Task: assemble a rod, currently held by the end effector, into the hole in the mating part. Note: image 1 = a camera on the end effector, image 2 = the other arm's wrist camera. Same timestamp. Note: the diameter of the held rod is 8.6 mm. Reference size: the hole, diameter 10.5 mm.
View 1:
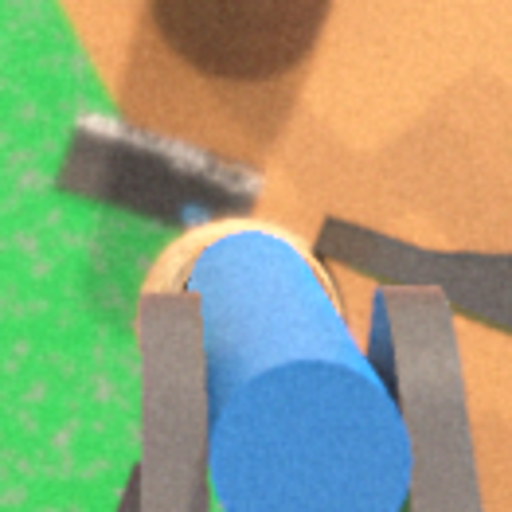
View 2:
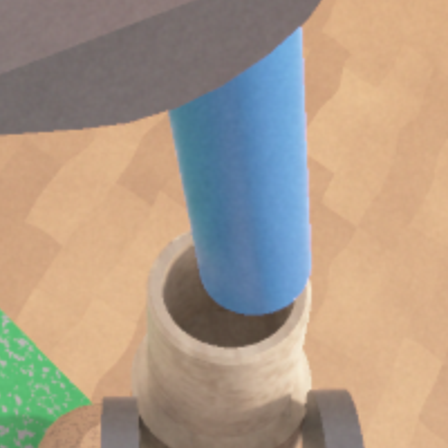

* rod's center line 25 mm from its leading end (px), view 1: [270, 348]
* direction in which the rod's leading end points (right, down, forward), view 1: [0.03, 0.02, 1.00]
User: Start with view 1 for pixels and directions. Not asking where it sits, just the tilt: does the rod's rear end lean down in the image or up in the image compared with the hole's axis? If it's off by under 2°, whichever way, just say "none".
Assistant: down
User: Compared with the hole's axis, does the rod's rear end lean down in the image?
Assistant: yes
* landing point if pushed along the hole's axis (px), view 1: [249, 294]
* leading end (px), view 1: [250, 294]
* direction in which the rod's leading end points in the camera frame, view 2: [0.17, 0.48, 0.86]
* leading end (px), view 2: [254, 264]
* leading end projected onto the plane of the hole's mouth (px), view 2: [252, 279]
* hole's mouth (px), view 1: [248, 325]
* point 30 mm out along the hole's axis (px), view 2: [251, 37]
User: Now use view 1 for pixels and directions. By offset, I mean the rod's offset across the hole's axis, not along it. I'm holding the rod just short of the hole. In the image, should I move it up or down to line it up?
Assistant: down
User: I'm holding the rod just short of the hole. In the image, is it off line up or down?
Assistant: up
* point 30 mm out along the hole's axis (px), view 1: [268, 326]
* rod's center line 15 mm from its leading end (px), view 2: [242, 162]
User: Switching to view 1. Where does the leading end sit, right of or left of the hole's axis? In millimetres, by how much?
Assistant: 0.1 mm right
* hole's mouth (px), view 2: [228, 288]
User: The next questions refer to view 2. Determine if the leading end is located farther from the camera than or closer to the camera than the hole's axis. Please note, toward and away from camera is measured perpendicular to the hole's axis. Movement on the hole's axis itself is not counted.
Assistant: farther
